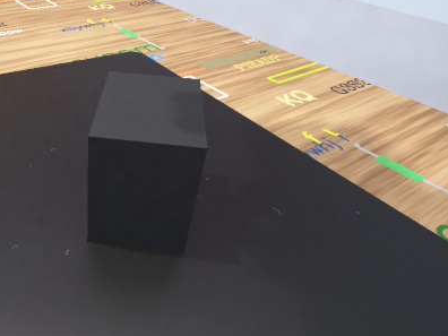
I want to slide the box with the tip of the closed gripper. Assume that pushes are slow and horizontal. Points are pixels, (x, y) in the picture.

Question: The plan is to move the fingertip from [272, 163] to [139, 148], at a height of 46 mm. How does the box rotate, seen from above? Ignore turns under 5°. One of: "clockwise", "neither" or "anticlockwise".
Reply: clockwise
